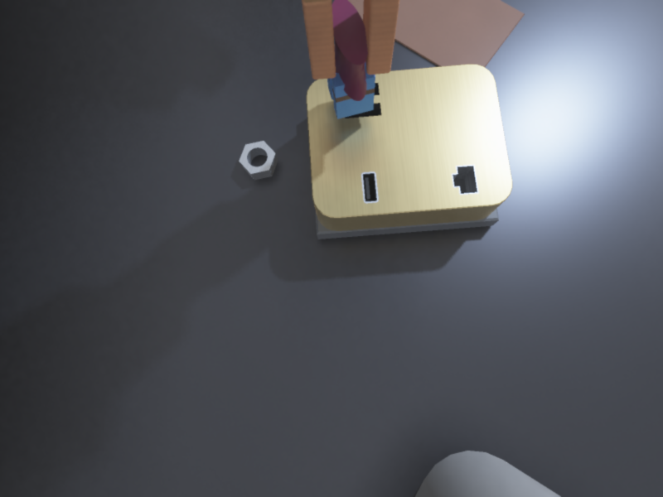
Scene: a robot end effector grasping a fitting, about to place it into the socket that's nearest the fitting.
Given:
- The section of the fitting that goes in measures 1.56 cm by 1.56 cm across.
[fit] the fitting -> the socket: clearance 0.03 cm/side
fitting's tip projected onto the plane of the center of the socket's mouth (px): (350, 107)
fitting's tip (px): (350, 99)
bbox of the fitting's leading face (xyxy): [329, 81, 371, 117]
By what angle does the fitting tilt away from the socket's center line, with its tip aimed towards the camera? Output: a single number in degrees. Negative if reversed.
2.1
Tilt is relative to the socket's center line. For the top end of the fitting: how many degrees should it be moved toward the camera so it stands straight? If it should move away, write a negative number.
+2.1°
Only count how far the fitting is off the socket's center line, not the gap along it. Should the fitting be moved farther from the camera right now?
Yes
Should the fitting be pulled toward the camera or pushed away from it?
pushed
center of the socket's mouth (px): (361, 100)
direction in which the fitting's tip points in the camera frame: [0.05, 0.25, 0.97]
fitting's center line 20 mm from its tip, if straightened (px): (350, 70)
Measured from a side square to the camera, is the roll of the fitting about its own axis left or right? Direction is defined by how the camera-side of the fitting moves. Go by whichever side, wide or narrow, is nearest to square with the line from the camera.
right
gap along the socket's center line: 6 mm
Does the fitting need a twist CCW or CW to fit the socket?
It needs a 10.6° twist CW.
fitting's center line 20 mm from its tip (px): (349, 69)
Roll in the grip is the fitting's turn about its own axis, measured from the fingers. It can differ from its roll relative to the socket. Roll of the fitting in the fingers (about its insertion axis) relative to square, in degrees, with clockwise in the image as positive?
-10.6°
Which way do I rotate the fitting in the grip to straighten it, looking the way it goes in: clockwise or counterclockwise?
clockwise
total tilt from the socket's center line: 2.2°
